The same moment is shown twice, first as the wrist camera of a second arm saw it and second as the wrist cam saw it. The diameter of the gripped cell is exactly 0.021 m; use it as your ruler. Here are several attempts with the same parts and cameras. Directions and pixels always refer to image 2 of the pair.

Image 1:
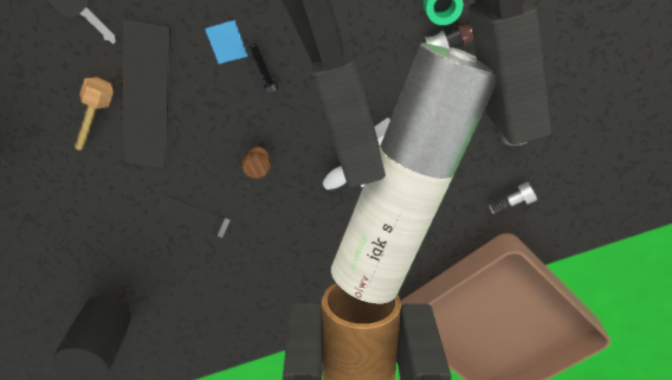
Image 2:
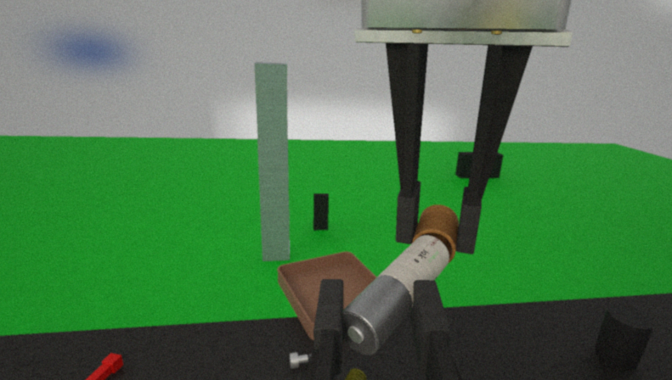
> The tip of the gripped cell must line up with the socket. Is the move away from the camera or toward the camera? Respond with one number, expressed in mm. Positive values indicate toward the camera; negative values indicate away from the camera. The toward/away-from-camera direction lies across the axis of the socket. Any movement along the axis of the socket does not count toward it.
-4.7
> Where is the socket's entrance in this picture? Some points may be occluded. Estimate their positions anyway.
[433, 249]

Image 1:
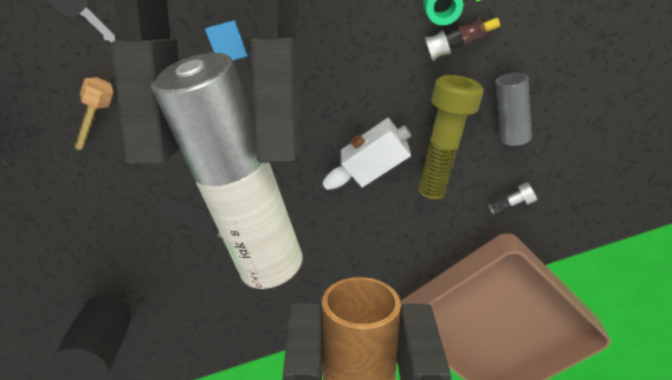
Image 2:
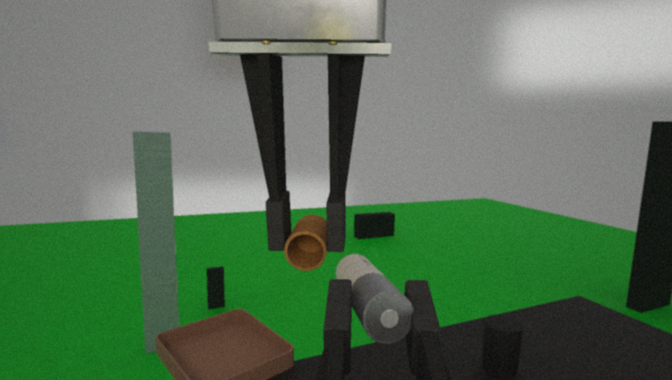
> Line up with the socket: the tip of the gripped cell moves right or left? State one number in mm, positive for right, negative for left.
-30.1
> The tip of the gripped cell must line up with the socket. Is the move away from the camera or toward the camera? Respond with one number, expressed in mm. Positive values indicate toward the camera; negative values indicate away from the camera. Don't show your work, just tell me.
2.7
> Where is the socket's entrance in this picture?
[305, 251]
